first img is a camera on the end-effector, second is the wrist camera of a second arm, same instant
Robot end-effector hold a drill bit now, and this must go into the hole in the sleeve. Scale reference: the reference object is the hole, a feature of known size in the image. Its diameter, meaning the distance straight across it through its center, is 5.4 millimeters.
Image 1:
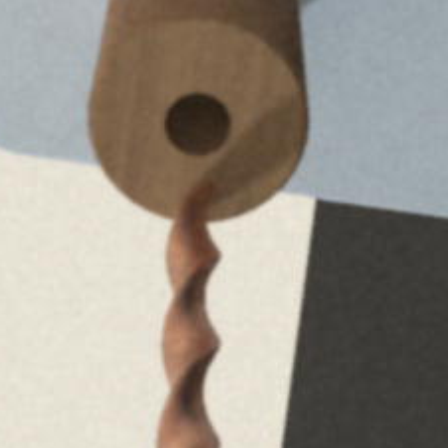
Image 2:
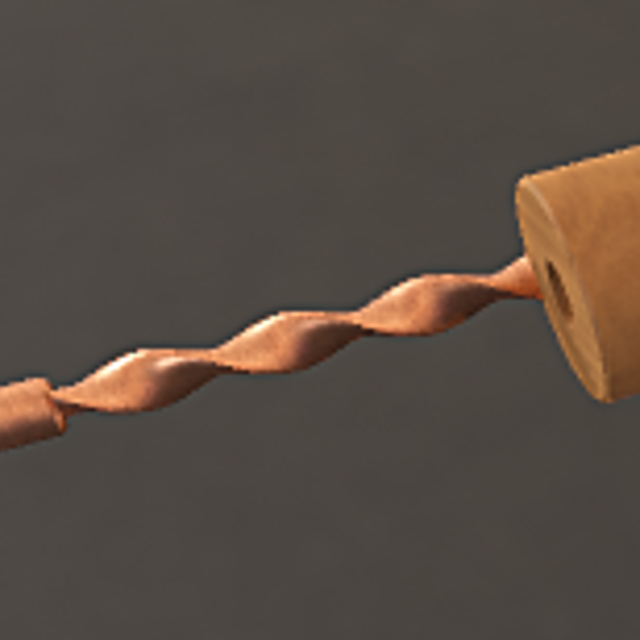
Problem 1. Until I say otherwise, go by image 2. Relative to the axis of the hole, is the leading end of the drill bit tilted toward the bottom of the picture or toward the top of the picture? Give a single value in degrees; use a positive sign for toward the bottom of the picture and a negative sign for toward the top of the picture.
1
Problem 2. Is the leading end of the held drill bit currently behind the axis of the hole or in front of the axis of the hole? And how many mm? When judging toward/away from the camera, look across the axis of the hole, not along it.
behind, 6.2 mm
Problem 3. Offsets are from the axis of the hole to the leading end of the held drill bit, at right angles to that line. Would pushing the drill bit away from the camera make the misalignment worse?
Yes
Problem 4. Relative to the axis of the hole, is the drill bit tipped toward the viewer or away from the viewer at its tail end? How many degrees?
away, 6°
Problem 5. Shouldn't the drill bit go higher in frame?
No
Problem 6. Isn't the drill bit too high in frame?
Yes
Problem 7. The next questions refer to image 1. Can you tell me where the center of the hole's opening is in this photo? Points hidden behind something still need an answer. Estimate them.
[198, 124]
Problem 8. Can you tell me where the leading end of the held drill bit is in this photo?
[195, 200]
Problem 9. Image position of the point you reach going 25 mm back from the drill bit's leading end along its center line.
[189, 394]
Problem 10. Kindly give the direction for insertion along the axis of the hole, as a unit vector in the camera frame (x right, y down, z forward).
[0.01, -0.58, 0.81]
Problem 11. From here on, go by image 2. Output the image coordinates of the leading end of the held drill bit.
[534, 277]
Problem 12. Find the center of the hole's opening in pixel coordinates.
[560, 294]
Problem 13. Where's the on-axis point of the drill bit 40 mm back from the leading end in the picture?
[28, 412]
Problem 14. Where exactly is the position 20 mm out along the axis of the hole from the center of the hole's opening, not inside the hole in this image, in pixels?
[311, 366]
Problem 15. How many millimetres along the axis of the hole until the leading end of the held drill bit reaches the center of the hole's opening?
0.3 mm
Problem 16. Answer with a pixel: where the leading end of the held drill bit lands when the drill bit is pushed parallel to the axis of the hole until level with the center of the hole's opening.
[538, 276]
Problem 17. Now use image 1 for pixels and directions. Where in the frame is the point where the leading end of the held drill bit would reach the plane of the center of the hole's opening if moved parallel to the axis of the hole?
[195, 198]
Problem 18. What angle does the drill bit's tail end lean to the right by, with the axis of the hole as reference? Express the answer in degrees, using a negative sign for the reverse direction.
1
